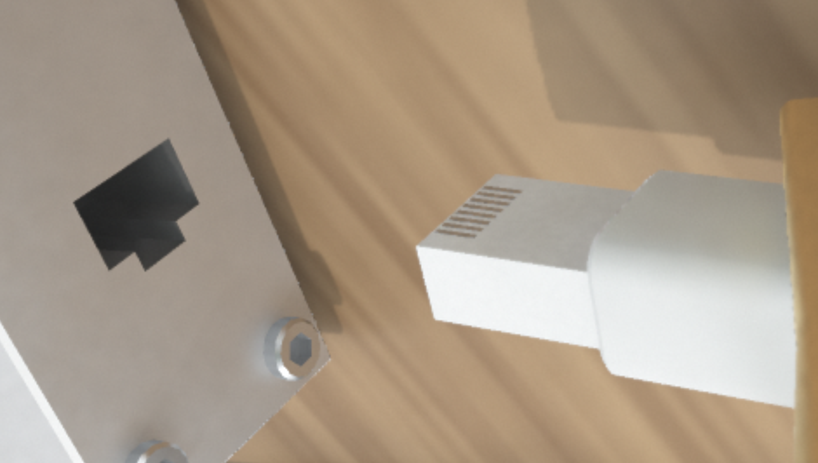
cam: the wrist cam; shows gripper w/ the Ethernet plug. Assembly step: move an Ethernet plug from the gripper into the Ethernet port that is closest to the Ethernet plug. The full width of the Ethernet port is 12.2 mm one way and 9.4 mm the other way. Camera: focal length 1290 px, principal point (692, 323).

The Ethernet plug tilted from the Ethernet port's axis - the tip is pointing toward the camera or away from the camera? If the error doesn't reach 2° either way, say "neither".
toward

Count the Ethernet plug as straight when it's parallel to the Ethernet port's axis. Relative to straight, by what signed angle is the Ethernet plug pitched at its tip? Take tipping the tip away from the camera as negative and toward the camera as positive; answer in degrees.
+3°

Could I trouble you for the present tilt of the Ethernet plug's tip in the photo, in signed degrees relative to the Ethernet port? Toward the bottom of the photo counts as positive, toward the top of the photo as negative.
-5°

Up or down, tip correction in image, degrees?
Down 5°

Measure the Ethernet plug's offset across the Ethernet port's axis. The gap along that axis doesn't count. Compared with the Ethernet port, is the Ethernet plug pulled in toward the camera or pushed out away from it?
Pulled in
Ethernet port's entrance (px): (139, 203)
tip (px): (463, 244)
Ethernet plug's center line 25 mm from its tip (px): (757, 288)
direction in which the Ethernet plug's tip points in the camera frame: [-0.91, -0.15, 0.38]
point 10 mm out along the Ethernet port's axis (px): (218, 206)
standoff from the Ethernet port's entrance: 38 mm
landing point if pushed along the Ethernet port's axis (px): (130, 226)
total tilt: 6°
